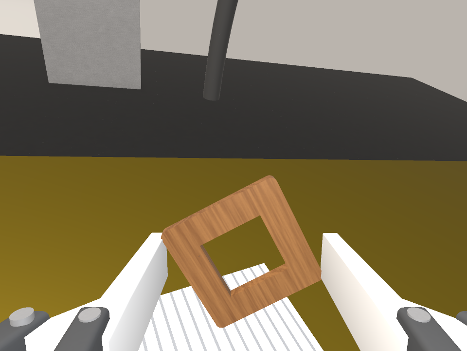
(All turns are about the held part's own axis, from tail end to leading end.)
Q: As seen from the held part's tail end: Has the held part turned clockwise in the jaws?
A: no
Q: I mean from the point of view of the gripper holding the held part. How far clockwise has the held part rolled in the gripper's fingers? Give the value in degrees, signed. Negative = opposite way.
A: -27.6
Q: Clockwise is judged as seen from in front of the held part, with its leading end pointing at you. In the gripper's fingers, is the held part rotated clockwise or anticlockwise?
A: clockwise
